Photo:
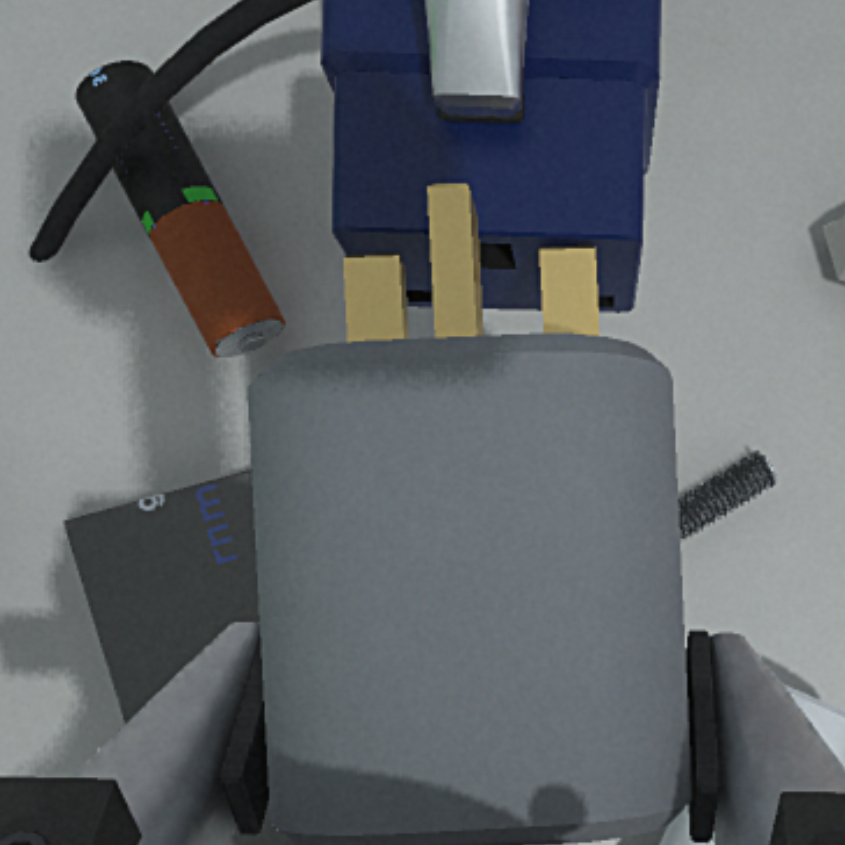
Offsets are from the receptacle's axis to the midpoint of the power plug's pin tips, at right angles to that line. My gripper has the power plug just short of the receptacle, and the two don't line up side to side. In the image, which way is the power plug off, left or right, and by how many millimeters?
Left, 4 mm

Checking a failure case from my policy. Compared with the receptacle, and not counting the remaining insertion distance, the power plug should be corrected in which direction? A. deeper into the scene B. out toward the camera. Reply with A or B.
A

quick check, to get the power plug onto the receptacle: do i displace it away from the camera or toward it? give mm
away from the camera, 21 mm

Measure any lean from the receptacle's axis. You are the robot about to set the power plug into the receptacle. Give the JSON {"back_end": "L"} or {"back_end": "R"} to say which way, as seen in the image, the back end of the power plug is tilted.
{"back_end": "R"}

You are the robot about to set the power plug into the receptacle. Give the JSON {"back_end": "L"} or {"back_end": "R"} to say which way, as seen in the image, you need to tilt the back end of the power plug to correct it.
{"back_end": "L"}

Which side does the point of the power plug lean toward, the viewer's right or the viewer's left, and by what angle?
The viewer's left, 4°
